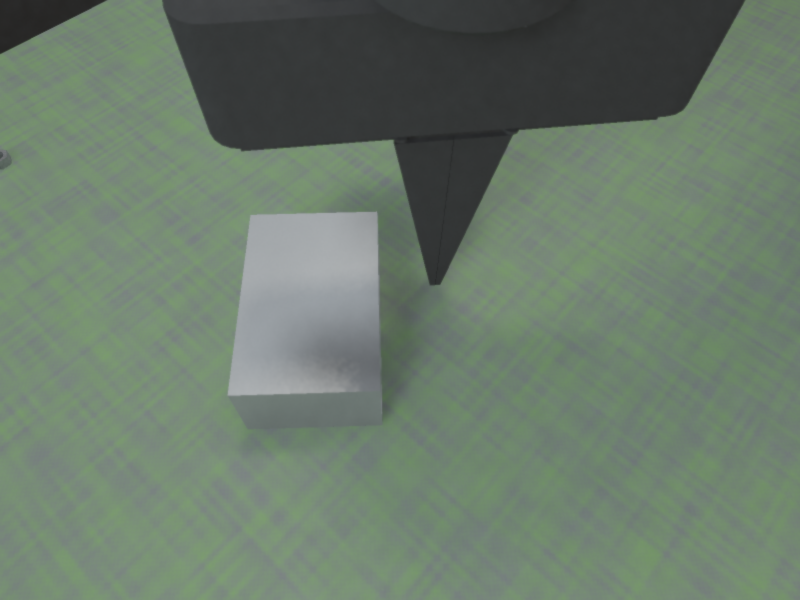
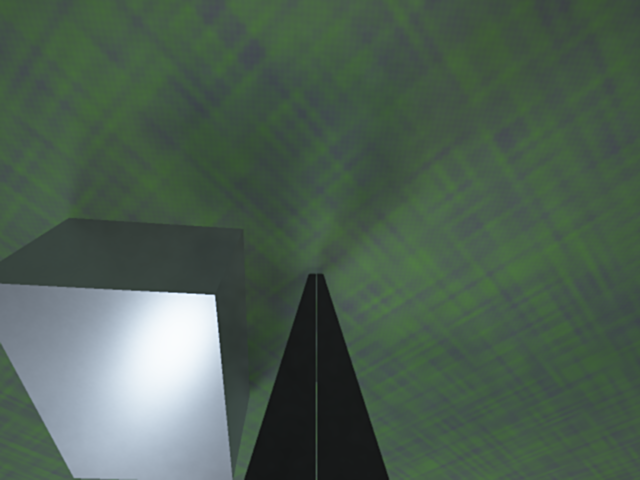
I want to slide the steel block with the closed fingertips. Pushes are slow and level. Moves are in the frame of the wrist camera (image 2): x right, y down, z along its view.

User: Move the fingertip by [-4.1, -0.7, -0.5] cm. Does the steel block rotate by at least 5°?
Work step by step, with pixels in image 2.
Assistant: The push goes from [316, 282] to [188, 261].
In image 2, it goes mostly left.
The center of mass is at [155, 357]. Projected to the push's height, it's at [169, 332].
The push's line passes above the center of mass.
Pushing left, above the center of mass, turns it counterclockwise.
Answer: Yes.

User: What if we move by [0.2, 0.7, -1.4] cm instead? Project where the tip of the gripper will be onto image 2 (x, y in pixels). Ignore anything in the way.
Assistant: [322, 313]

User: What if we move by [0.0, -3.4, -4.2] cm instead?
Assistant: [313, 144]

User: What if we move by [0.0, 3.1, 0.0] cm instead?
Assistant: [316, 373]
